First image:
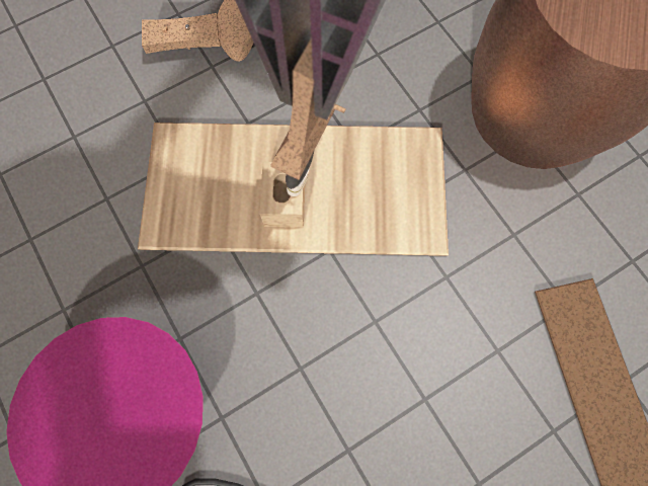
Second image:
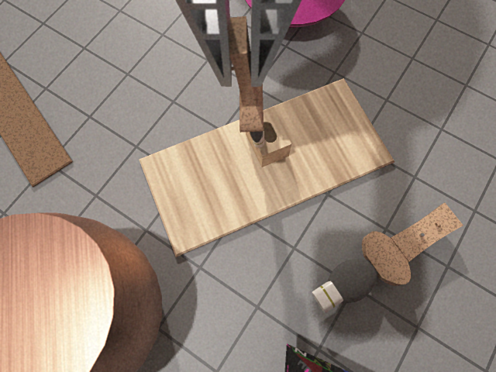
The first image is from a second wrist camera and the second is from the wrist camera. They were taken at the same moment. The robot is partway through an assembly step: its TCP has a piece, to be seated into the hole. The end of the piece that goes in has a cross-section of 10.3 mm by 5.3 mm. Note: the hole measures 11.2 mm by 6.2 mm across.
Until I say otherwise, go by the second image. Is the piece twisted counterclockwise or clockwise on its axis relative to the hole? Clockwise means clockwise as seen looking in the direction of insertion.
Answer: Clockwise
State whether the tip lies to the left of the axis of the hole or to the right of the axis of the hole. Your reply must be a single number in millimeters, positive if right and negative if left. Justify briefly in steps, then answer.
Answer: Tip at (258, 138), hole at (268, 132)
Gap along the axis ≈ 0.5 mm
Pushed straight in, it lands at (258, 138)
Its miss has a component of 8.8 px left
Scale that way ≈ 2.1 px/mm
Offset = 8.8 / 2.1 = 4.2 mm
Answer: -4.2
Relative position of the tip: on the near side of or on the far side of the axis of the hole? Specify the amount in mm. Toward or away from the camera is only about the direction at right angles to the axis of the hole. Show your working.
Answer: The second image: tip at (258, 138), hole at (268, 132)
The first image: tip at (297, 184), hole at (282, 187)
Let g be the gap along the axis, d the offset away from the second image's camera, and s the offset to the right in the second image
s ≈ -4.2 mm
In the second image it looks -3.1 mm out along the axis: 0.45 g + 0.89 d + 0.02 s = -3.1
In the first image it looks 0.1 mm out along the axis: 0.39 g - 0.69 d + 0.61 s = 0.1
Solving: g = 0.4 mm, d = -3.6 mm
Answer: Near side, 3.6 mm
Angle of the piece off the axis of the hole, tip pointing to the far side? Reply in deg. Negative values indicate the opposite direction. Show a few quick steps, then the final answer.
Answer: If it were straight, the piece would be seen about 26° from end-on
It's seen about 24° from end-on
Its tail end leans 26 - 24 = 2° to the near side, so its tip points to the far side
Answer: +2
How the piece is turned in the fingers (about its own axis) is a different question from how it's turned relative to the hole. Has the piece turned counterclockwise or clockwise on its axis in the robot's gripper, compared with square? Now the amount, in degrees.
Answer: Counterclockwise, 1 degree
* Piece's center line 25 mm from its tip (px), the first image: (301, 153)
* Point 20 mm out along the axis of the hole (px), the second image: (270, 110)
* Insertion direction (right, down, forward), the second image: [0.01, 0.32, 0.95]
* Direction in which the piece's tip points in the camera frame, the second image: [0.11, 0.28, 0.95]
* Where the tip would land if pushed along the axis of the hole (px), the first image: (297, 184)
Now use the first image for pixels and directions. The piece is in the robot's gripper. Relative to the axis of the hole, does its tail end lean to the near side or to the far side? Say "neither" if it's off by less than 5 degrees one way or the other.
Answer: neither
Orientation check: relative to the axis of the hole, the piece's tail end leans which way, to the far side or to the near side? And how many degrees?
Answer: Near side, 1 degree
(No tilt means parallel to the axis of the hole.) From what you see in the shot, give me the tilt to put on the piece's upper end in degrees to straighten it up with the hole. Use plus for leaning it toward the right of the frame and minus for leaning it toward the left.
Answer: -6°
